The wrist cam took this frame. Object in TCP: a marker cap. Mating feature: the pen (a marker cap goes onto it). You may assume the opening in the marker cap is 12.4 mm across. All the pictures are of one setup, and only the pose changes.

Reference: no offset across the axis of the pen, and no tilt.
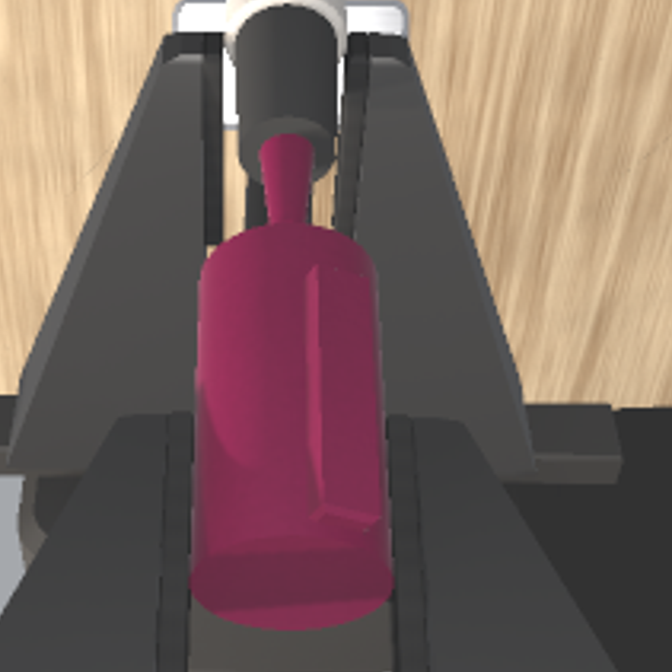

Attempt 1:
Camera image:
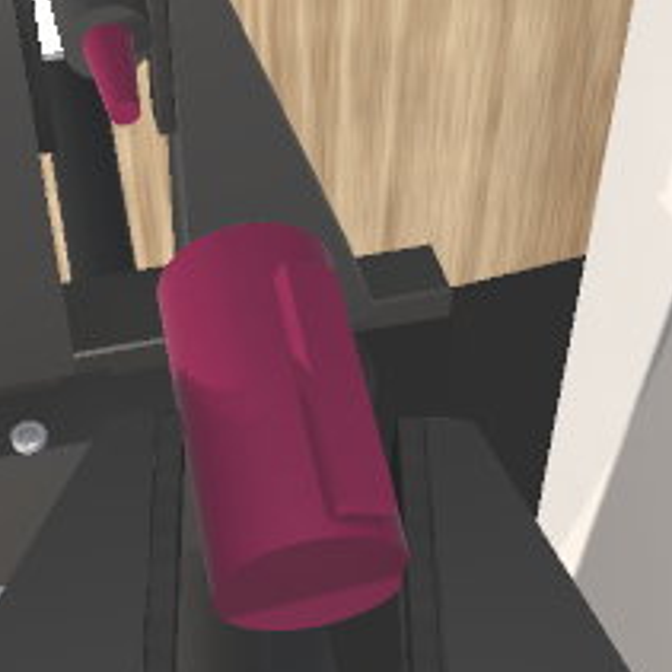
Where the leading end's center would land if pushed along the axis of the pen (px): [189, 85]
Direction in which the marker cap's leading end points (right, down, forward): [-0.16, -0.85, 0.50]

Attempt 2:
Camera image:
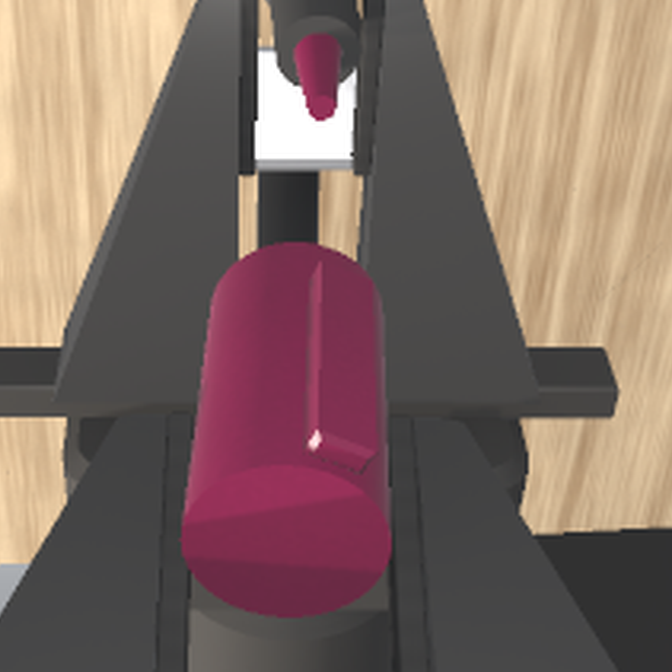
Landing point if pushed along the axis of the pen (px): [287, 118]
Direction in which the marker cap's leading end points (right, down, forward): [0.07, -0.66, 0.75]

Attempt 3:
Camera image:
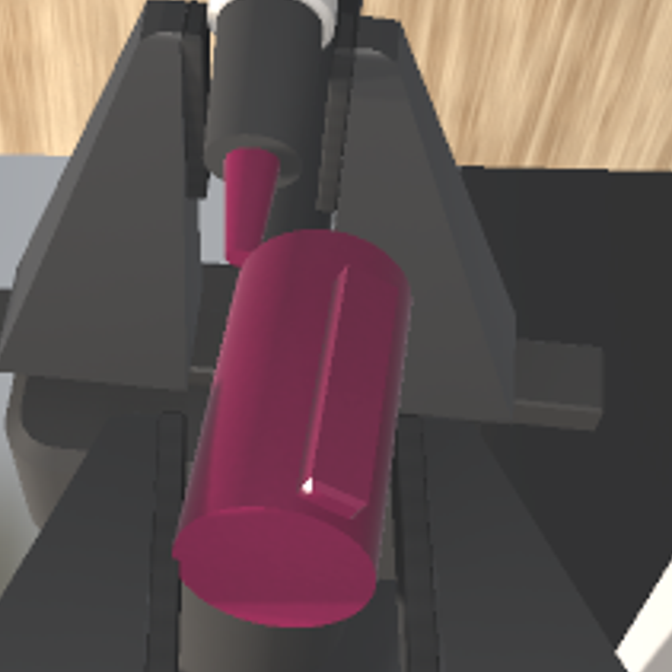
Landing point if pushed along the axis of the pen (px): [327, 267]
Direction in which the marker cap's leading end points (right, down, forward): [0.17, -0.77, 0.61]

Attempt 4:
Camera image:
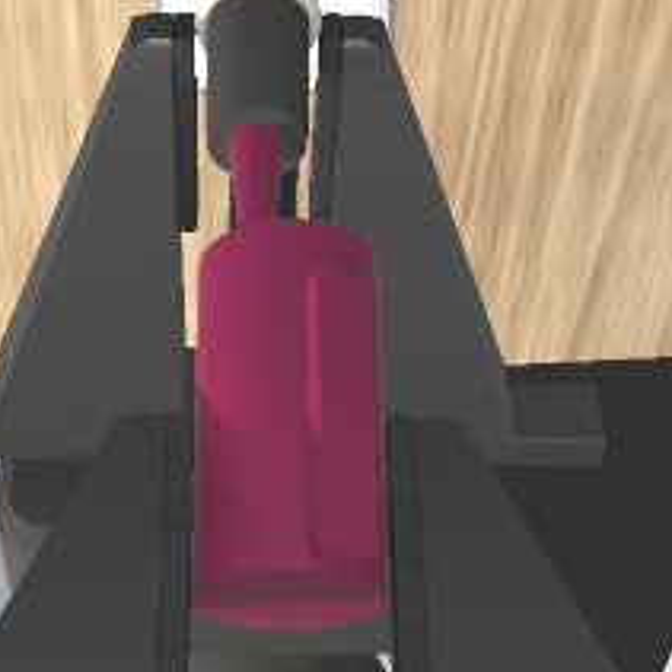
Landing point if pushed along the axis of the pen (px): [288, 228]
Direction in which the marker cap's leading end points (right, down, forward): [0.01, -0.93, 0.38]
